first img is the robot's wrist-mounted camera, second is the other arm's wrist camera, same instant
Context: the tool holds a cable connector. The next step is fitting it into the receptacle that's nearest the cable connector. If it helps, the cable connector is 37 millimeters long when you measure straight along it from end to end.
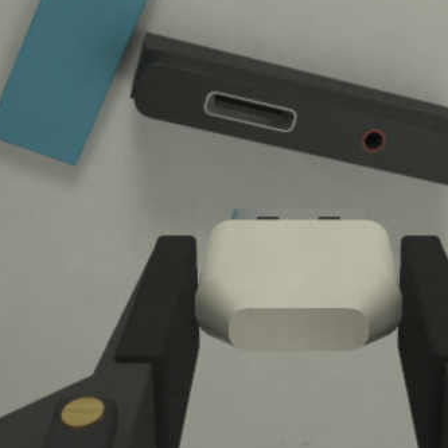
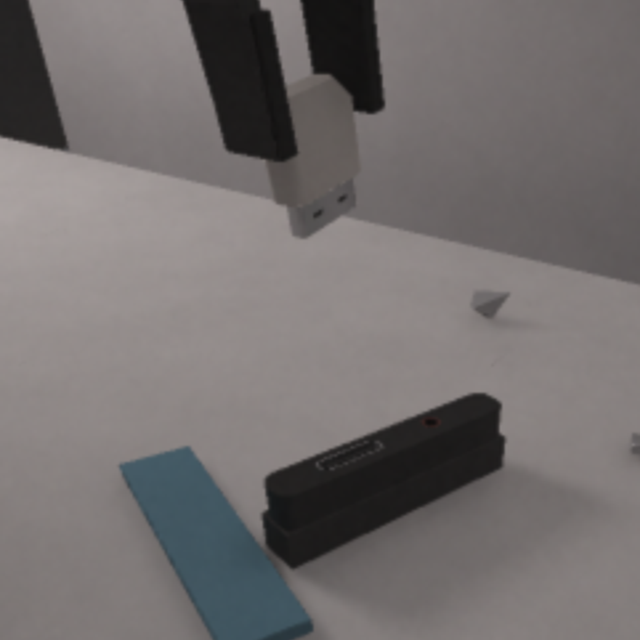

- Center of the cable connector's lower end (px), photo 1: (298, 221)
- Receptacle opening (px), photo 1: (250, 112)
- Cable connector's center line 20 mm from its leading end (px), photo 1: (298, 273)
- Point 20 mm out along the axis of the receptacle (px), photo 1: (257, 135)
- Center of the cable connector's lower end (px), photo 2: (325, 220)
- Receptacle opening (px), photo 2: (350, 455)
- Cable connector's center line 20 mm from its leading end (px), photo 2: (312, 151)
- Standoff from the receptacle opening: 84.3 mm
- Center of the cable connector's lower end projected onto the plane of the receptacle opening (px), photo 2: (340, 448)
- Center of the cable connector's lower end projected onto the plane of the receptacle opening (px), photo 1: (255, 94)
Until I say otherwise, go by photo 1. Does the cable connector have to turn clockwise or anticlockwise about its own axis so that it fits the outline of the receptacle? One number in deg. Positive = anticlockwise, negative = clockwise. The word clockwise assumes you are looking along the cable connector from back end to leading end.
-17
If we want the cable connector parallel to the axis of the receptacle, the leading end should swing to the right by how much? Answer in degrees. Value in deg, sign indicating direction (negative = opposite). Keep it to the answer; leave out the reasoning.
-9
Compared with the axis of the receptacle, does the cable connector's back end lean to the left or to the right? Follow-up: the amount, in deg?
9° left
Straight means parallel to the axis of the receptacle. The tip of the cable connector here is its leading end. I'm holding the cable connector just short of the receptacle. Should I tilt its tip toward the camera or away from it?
Toward the camera.
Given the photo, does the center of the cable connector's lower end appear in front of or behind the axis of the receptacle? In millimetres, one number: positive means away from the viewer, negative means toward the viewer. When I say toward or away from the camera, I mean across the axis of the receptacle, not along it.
-5.1
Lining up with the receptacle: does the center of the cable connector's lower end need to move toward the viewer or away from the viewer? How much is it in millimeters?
5.1 mm away
